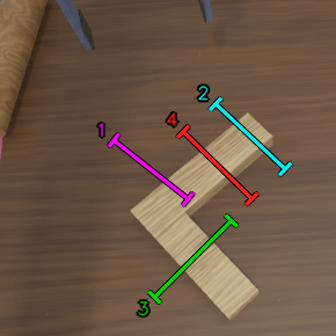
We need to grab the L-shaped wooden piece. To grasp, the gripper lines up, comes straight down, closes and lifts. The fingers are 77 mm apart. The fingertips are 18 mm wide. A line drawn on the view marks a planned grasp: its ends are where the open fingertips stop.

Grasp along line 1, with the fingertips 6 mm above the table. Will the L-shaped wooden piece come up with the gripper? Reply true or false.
false
